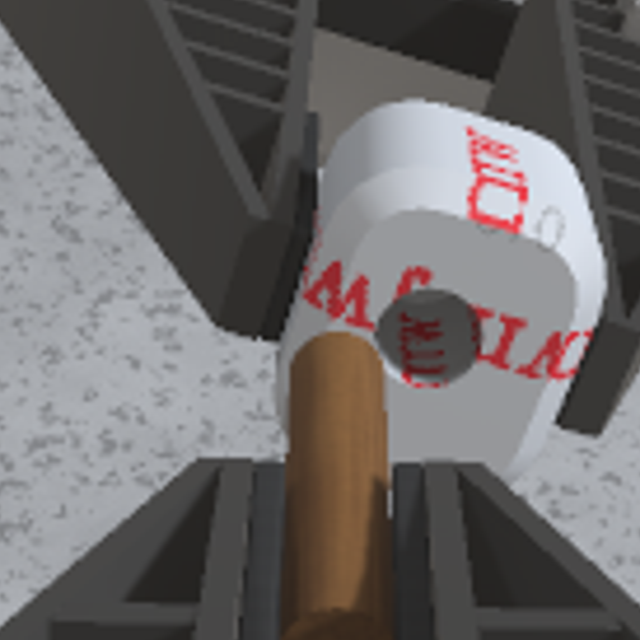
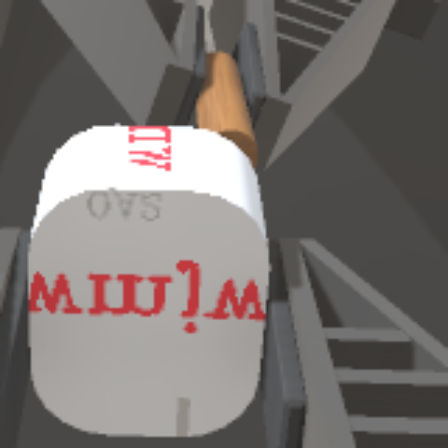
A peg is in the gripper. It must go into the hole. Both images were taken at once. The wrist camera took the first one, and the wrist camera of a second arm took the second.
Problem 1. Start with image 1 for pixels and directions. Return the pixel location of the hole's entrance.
(428, 338)

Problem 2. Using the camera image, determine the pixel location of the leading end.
(336, 374)

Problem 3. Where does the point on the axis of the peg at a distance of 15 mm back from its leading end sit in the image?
(337, 494)

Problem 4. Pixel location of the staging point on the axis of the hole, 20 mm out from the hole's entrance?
(439, 469)

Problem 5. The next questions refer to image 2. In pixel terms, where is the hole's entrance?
(161, 227)

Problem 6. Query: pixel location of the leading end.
(230, 156)

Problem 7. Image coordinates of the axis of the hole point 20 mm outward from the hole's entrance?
(162, 151)

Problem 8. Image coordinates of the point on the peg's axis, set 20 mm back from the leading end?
(220, 100)

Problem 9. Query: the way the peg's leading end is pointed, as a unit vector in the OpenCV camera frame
[0.00, 0.49, -0.87]

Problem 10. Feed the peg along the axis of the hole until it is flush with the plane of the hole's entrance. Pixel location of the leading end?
(236, 212)

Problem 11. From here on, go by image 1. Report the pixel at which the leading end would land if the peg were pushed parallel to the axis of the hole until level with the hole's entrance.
(337, 286)

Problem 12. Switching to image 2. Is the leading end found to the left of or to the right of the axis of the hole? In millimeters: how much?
7.8 mm right

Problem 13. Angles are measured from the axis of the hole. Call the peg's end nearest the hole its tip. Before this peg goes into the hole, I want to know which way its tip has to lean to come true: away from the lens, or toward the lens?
Away from the lens

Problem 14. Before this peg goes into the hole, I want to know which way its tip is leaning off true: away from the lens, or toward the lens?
Toward the lens

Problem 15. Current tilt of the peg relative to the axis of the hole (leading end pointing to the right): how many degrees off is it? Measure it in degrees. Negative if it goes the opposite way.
1

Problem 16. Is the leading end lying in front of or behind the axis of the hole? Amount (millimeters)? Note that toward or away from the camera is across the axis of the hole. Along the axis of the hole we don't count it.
1.2 mm in front
